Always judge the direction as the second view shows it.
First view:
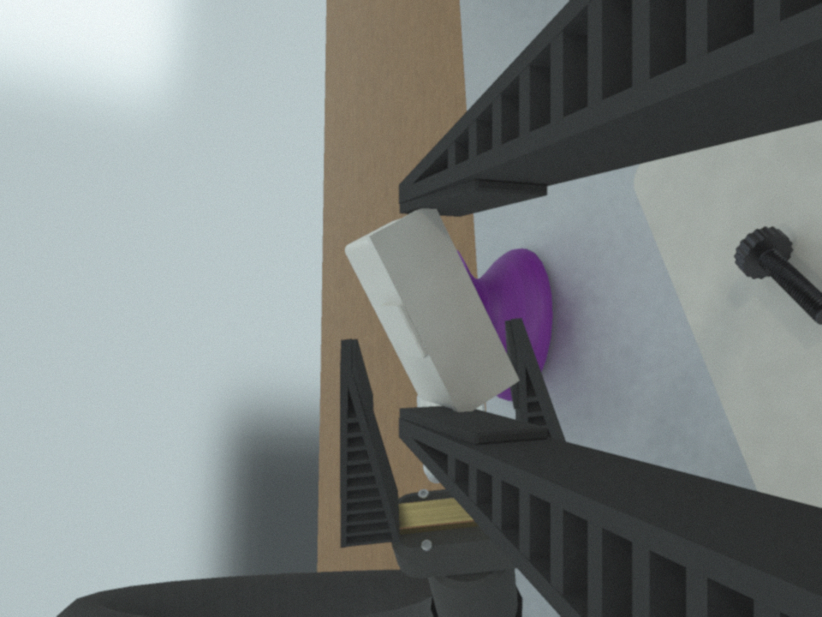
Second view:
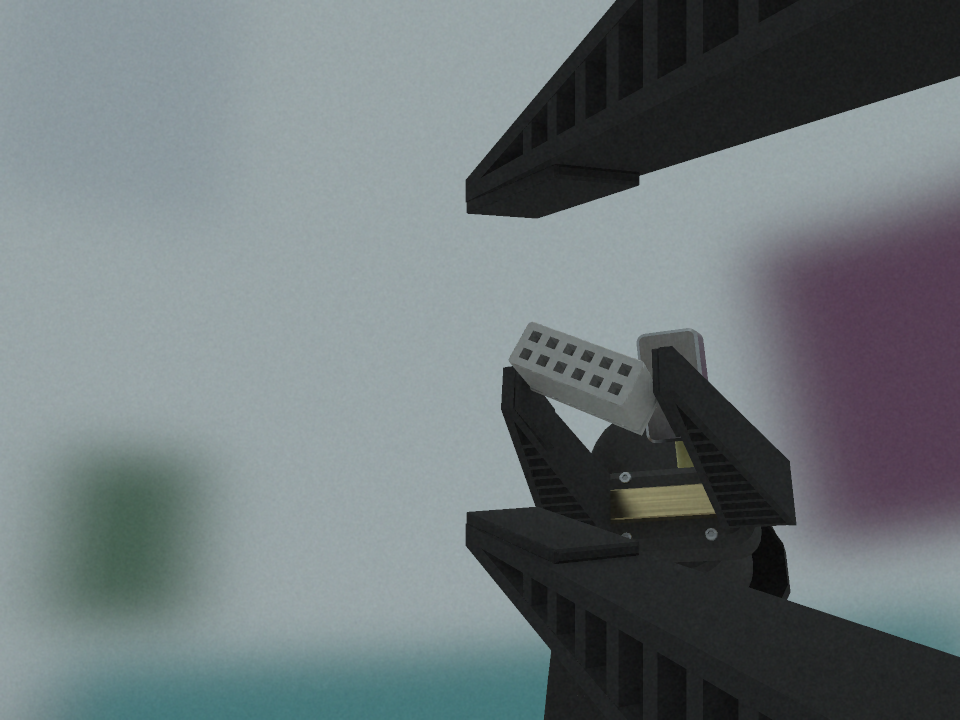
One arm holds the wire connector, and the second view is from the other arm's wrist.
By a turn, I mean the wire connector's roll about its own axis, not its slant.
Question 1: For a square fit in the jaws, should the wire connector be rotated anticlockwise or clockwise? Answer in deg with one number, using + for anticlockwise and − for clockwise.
28
